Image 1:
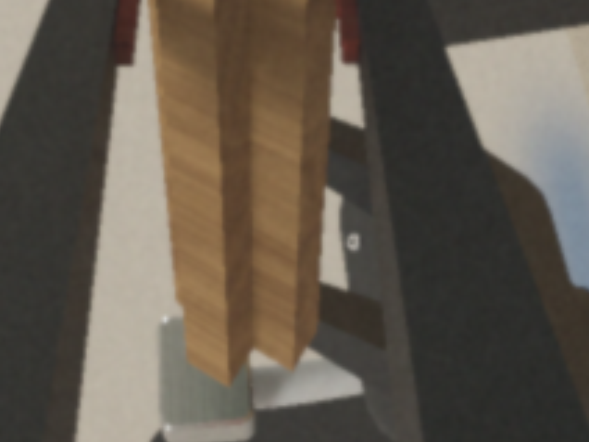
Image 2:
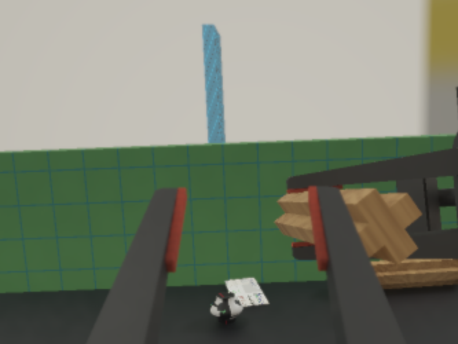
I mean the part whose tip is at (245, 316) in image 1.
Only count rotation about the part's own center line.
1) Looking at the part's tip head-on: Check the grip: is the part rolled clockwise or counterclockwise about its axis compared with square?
Counterclockwise
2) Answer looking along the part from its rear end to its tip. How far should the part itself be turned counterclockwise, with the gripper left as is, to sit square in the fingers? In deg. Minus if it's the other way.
32
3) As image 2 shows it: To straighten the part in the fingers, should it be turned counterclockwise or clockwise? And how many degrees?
Clockwise, 32°
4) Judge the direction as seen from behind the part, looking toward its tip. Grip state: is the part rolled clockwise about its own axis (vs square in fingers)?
Yes
